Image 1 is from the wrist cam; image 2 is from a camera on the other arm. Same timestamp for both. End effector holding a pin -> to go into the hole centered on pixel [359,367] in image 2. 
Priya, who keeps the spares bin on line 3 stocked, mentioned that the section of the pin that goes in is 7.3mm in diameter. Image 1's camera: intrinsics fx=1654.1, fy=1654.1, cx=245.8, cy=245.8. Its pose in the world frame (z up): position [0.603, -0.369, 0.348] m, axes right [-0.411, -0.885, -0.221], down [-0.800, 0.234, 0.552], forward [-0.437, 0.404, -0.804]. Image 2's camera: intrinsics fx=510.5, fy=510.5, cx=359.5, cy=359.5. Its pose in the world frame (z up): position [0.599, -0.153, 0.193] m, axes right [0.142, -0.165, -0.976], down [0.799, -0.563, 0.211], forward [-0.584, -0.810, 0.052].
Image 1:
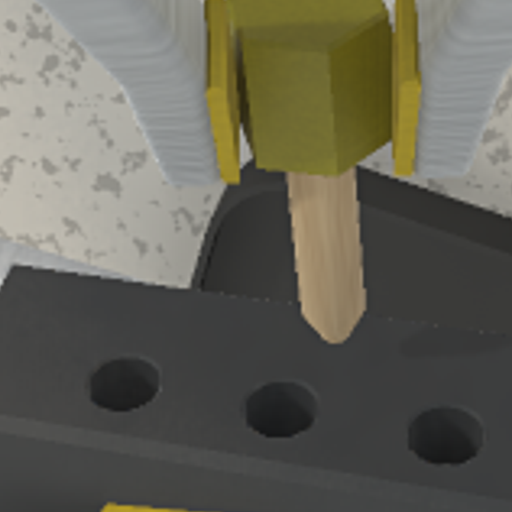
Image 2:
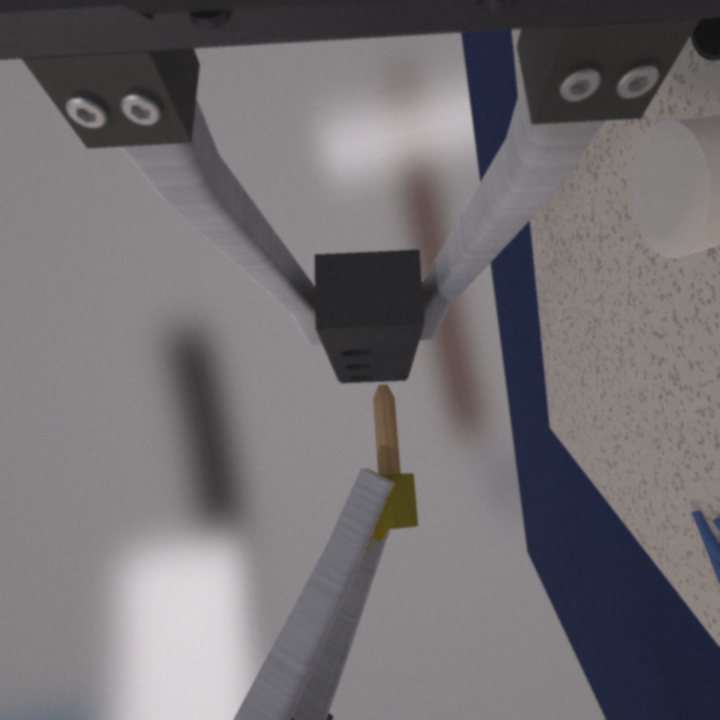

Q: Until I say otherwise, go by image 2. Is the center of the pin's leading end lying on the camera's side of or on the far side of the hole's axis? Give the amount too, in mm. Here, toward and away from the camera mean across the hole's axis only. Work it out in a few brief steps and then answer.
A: Image 2: tip at (382, 385), hole at (359, 367)
Image 1: tip at (335, 333), hole at (280, 407)
Let g be the gap along the axis, d the offset away from image 2's camera, and s the offset to the right in image 2
s ≈ 7.6 mm
In image 2 it looks 6.5 mm out along the axis: 0.98 g + 0.21 d = 6.5
In image 1 it looks 7.2 mm across the axis (right is positive): 0.94 d + 0.33 s = 7.2
Solving: g = 5.6 mm, d = 5.0 mm
So: 5.0 mm to the far side
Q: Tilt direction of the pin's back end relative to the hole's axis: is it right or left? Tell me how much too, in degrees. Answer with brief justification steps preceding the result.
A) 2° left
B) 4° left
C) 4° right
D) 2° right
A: Tip at (382, 385)
30 mm back along its center line: (389, 476)
If it were straight, that would be at (386, 476)
The difference has a component of 2.6 px right
At about 3.11 px/mm, that's 2.6 / 3.11 = 0.8 mm
Its back end leans asin(0.8 / 30) = 2° that way, so its tip points left
So: D
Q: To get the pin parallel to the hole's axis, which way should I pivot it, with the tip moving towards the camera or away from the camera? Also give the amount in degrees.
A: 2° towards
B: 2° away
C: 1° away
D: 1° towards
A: A
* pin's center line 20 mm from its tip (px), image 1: (323, 201)
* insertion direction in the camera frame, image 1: [0.08, 0.73, 0.68]
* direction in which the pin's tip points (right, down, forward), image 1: [0.10, 0.75, 0.65]
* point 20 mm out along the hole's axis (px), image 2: (361, 427)
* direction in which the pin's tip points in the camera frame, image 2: [-0.06, -0.97, 0.25]
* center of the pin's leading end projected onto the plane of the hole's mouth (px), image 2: (382, 369)
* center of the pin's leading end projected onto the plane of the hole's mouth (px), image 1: (337, 366)
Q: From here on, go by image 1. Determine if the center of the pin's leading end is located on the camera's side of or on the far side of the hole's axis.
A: far side
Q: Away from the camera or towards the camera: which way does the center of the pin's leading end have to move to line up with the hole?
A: towards
